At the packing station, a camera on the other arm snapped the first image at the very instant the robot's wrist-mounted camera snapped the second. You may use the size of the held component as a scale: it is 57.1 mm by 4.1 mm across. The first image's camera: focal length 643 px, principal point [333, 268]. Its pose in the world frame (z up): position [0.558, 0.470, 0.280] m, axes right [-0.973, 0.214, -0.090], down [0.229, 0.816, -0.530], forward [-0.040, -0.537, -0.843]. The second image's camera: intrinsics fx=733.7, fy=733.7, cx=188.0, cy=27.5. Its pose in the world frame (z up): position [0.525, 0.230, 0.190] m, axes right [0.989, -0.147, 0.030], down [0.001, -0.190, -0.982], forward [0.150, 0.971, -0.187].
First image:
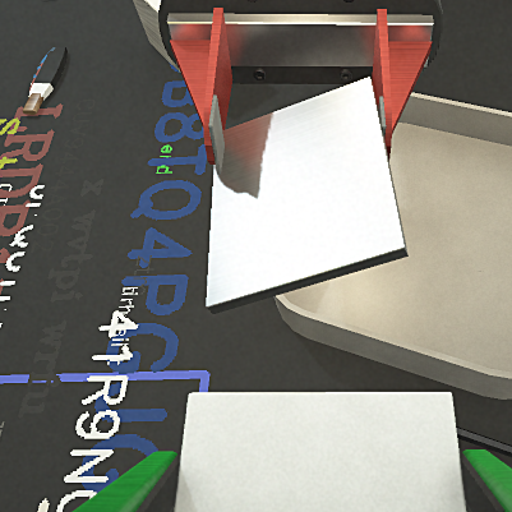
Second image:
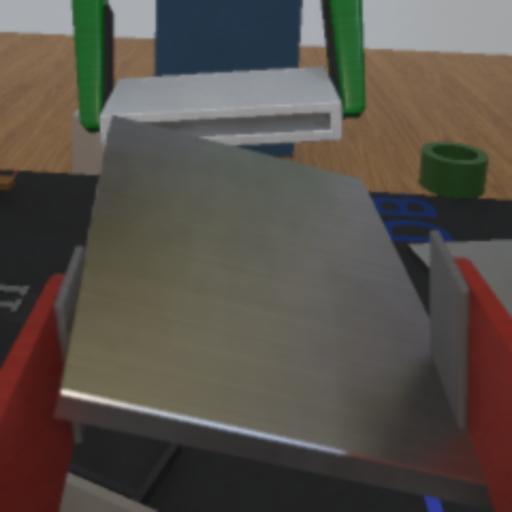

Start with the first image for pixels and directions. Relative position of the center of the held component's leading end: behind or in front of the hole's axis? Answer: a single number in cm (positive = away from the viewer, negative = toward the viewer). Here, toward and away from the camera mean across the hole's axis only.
-0.50
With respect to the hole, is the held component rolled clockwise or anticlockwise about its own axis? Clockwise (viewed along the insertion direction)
clockwise
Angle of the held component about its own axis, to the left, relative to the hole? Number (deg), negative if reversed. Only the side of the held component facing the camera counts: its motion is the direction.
21
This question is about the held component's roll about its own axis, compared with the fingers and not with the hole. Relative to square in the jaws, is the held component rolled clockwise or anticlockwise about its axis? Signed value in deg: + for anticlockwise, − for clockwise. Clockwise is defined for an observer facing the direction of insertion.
-21
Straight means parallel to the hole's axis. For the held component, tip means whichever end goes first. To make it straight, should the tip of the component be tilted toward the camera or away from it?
The tip should be tilted 6° away from the camera.
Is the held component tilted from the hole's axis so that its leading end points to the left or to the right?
right
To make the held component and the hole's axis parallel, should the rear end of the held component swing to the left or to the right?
right
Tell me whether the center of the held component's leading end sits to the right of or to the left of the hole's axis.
left
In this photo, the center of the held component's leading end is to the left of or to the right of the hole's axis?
left
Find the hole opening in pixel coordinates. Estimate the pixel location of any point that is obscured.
[320, 400]
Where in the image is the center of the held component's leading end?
[304, 282]
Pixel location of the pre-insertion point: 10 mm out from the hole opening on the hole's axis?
[320, 363]
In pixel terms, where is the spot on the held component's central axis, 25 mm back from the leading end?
[300, 216]
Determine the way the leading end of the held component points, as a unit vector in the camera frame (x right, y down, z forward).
[0.08, 0.77, -0.64]
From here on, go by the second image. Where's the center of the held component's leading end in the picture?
[236, 155]
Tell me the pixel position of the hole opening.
[220, 128]
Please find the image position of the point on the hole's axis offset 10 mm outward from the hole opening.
[219, 142]
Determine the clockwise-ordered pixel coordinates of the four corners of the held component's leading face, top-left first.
[112, 114], [361, 178], [355, 194], [107, 130]
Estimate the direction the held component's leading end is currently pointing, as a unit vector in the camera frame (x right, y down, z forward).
[-0.02, -0.31, 0.95]
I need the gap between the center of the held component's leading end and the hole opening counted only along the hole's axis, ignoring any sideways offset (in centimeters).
3.14 cm
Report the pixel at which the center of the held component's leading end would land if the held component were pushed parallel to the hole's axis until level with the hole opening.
[235, 108]
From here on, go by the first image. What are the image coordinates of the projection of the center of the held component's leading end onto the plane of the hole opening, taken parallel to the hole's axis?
[302, 392]
